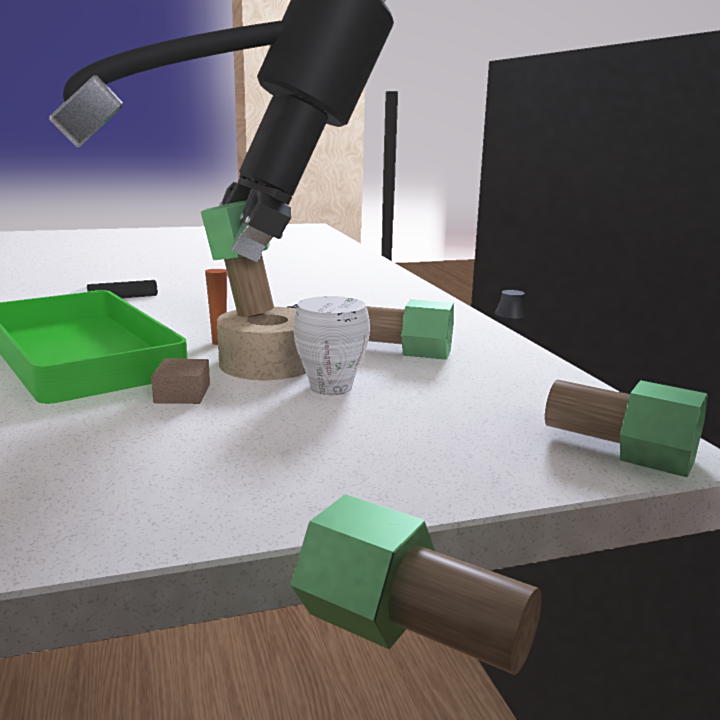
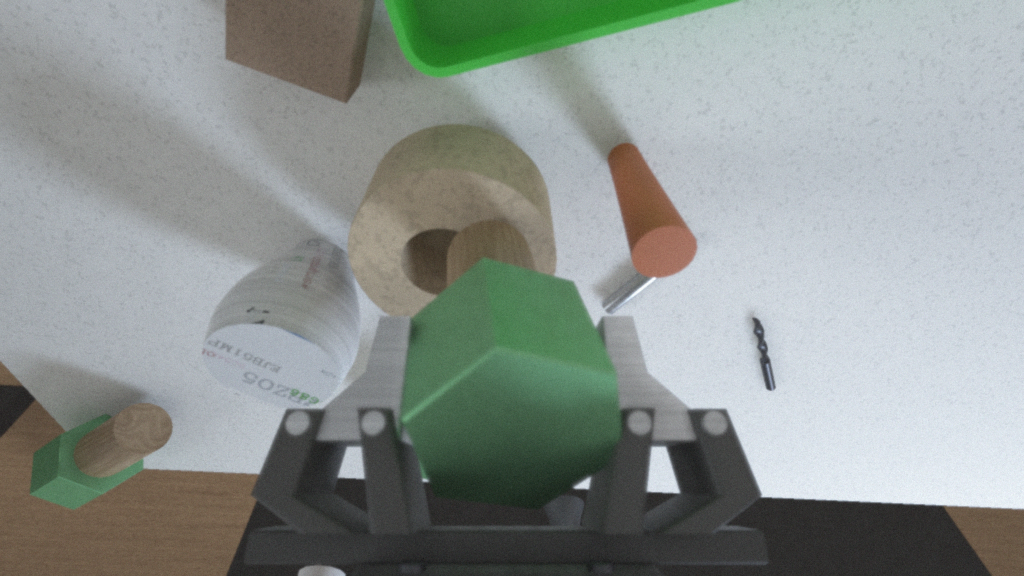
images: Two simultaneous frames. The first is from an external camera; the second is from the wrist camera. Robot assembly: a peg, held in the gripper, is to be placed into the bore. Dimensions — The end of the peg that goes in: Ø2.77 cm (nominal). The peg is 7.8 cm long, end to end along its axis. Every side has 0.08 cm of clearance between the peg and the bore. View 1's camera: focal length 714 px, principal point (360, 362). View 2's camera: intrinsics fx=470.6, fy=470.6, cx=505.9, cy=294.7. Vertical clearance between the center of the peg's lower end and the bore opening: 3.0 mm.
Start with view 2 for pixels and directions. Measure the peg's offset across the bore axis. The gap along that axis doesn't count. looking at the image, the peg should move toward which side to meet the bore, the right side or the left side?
the left side

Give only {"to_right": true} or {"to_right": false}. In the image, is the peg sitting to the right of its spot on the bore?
{"to_right": true}

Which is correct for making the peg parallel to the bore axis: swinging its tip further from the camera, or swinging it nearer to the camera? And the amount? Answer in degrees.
nearer, 11 degrees

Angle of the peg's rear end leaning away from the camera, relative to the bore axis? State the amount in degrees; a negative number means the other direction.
-11

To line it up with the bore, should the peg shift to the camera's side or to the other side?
the other side

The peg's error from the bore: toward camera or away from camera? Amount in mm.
Toward camera, 6.6 mm.

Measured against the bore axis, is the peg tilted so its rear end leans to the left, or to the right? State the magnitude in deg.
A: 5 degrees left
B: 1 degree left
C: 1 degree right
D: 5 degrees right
D

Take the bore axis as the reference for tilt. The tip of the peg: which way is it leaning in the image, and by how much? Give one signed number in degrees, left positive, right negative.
5°
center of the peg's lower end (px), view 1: (255, 310)
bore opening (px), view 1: (267, 319)
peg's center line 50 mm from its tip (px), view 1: (239, 243)
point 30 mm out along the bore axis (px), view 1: (266, 278)
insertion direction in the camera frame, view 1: [-0.02, 0.94, 0.33]
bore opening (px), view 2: (443, 264)
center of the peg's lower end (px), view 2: (489, 259)
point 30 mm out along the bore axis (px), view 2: (433, 326)
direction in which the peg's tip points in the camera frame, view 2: [-0.11, -0.51, 0.85]
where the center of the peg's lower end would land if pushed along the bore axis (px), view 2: (489, 253)
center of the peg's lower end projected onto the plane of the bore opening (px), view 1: (256, 314)
